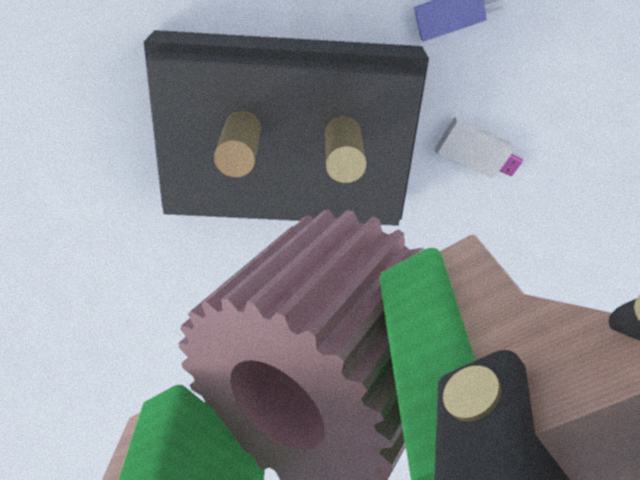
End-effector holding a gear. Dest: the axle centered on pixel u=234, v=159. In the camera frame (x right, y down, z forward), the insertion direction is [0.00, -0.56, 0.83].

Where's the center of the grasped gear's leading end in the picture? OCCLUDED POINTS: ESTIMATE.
(361,303)
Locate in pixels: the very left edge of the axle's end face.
(214,156)
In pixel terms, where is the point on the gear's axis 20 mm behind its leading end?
(287,391)
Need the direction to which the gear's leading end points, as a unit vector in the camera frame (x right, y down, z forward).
[0.52, -0.48, 0.70]
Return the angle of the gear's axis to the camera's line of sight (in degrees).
46 degrees
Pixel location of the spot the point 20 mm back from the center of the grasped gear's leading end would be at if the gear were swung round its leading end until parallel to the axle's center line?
(372,410)
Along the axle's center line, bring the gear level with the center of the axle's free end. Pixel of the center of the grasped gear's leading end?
(340,100)
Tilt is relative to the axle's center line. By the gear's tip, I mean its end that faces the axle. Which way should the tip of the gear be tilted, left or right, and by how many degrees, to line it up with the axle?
Left, 31 degrees
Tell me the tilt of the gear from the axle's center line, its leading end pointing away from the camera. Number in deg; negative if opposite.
-5
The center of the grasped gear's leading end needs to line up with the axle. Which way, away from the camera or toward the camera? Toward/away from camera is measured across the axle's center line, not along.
Away
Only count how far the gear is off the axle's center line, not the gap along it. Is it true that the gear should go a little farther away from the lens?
Yes
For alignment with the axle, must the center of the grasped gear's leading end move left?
Yes
